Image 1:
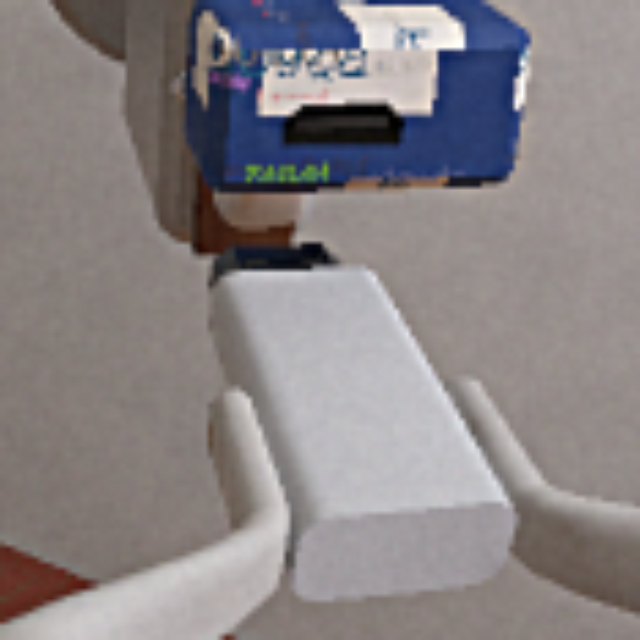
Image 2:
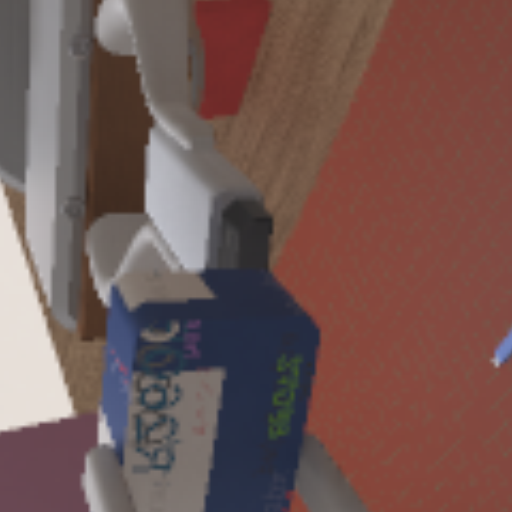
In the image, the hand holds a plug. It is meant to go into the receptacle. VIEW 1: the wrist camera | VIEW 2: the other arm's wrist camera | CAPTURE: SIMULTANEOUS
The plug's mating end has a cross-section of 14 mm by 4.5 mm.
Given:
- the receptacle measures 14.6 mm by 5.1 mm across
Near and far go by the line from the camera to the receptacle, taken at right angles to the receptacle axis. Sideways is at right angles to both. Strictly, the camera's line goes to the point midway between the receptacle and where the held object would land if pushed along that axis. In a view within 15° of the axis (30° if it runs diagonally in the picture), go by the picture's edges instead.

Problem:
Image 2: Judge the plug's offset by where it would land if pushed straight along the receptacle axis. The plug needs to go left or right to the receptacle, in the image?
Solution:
Left
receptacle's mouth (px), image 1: (344, 124)
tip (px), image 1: (274, 262)
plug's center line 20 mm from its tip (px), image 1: (319, 360)
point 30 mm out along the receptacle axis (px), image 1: (430, 236)
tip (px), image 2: (252, 269)
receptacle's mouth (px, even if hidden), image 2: (187, 384)
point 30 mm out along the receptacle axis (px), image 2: (136, 290)
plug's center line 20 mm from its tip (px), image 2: (212, 221)
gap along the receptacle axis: 11.9 mm
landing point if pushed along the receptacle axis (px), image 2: (283, 305)
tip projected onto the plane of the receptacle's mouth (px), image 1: (251, 217)
